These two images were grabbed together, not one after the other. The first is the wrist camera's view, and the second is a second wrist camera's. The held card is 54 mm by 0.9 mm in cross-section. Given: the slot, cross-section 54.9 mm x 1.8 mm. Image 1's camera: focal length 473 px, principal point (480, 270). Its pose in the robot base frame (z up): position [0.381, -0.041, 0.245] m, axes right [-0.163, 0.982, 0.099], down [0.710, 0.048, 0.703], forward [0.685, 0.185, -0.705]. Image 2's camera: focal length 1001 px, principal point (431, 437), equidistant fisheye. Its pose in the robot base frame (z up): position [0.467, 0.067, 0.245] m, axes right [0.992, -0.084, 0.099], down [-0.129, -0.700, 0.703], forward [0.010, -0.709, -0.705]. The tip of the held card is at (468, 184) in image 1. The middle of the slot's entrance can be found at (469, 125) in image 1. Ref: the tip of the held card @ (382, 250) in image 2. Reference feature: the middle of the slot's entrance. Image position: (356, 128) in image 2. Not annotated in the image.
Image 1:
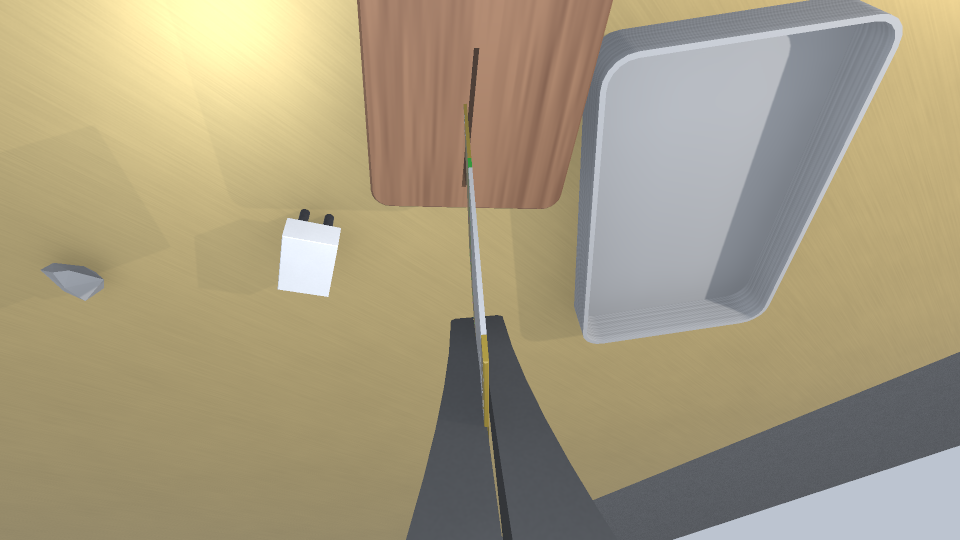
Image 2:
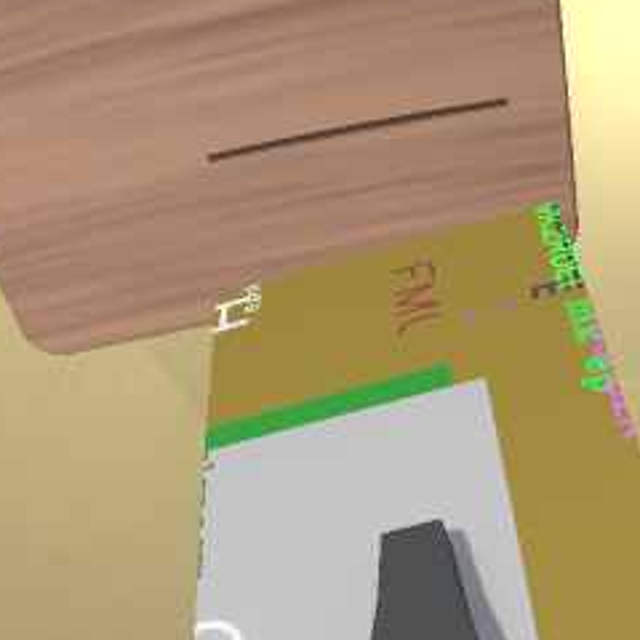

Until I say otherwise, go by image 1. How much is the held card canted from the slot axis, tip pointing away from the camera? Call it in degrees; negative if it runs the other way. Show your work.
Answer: If it were straight, the held card would be seen about 35° from end-on
It's seen about 34° from end-on
Its rear end leans 35 - 34 = 1° closer to the camera, so its tip points farther from the camera
Answer: +1
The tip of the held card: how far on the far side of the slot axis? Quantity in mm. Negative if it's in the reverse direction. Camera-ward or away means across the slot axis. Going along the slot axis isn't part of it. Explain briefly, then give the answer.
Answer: Image 1: tip at (468, 184), slot at (469, 125)
Image 2: tip at (382, 250), slot at (356, 128)
Let g be the gap along the axis, d the offset away from image 1's camera, and s the offset to the right in image 1
s ≈ -3.6 mm
In image 1 it looks 17.8 mm out along the axis: 0.47 g + 0.88 d + 0.02 s = 17.8
In image 2 it looks 18.7 mm out along the axis: 0.46 g - 0.3 d - 0.84 s = 18.7
Solving: g = 35.1 mm, d = 1.6 mm
Answer: +1.6
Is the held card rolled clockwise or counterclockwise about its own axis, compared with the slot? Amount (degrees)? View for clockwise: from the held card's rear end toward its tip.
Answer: 7° counterclockwise
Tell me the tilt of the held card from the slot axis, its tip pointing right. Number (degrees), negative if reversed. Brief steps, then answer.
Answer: Tip at (468, 184)
50 mm back along its center line: (476, 301)
If it were straight, that would be at (484, 302)
The difference has a component of 7.9 px left
At about 4.09 px/mm, that's 7.9 / 4.09 = 1.9 mm
Its rear end leans asin(1.9 / 50) = 2° that way, so its tip points right
Answer: +2
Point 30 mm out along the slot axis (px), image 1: (477, 170)
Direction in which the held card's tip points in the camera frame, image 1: [-0.06, -0.70, 0.71]
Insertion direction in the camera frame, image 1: [-0.10, -0.70, 0.70]
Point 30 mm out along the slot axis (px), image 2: (363, 216)
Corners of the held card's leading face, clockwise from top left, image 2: (224, 294), (546, 203), (547, 208), (227, 298)
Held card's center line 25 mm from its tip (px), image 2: (395, 361)
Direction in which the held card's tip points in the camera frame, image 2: [-0.10, -0.73, 0.68]
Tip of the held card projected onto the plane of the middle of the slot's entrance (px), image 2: (371, 141)
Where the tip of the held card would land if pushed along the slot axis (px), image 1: (460, 129)
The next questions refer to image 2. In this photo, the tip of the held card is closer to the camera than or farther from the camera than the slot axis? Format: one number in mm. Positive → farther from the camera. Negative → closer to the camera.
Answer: +3.0
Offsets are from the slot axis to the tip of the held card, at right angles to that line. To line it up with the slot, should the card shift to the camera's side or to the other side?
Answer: the camera's side
